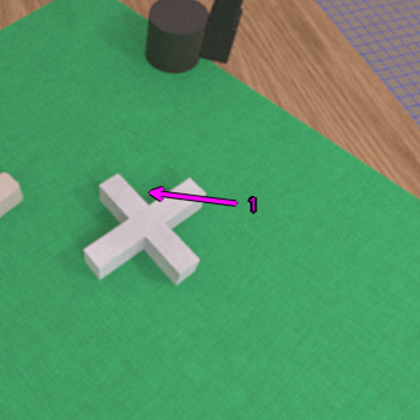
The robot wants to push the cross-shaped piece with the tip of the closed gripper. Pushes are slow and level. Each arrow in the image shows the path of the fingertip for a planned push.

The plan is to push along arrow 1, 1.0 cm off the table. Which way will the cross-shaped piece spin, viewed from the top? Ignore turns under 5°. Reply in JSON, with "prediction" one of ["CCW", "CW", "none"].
{"prediction": "CCW"}
